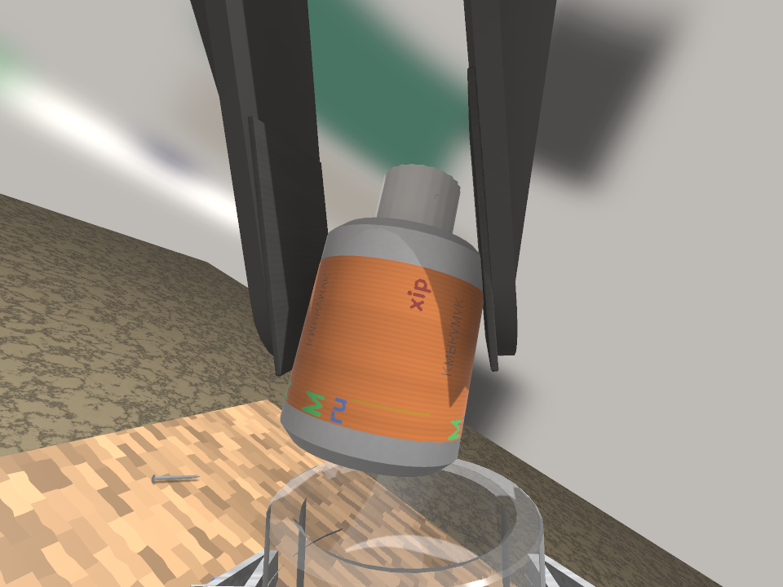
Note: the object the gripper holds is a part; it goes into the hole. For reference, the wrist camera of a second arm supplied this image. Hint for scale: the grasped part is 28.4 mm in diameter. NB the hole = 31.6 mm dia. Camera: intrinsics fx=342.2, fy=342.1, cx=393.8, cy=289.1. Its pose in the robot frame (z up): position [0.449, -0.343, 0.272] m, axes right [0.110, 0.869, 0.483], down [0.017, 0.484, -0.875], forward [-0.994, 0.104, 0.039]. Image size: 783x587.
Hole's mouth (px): (403, 495)
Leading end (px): (366, 444)
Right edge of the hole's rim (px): (501, 495)
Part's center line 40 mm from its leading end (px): (415, 214)
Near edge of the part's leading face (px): (362, 471)
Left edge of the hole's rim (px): (303, 494)
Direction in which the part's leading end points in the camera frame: [-0.21, 0.96, -0.18]
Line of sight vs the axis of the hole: 66°
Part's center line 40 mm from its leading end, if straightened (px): (372, 205)
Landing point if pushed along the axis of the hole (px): (365, 495)
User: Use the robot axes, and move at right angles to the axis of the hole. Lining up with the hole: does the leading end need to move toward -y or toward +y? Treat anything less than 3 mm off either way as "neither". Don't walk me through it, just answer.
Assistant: +y
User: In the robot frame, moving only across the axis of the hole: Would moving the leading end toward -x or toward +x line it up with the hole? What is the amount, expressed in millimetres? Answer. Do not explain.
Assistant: +x, 0.4 mm
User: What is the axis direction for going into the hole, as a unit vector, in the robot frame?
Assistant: [0.14, 0.45, -0.88]
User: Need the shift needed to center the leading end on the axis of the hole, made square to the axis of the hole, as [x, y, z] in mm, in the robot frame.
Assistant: [0.4, 5.2, 2.8]
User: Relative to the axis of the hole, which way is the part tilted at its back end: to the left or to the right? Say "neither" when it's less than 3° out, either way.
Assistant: Right
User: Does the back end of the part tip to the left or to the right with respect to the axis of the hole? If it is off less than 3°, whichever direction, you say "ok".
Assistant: Right
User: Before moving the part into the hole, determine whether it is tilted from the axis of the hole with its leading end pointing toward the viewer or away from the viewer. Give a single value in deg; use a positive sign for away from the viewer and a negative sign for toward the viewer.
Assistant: -3
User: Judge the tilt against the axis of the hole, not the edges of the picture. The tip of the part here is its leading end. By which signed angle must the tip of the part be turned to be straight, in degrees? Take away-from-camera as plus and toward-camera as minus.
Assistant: +3°
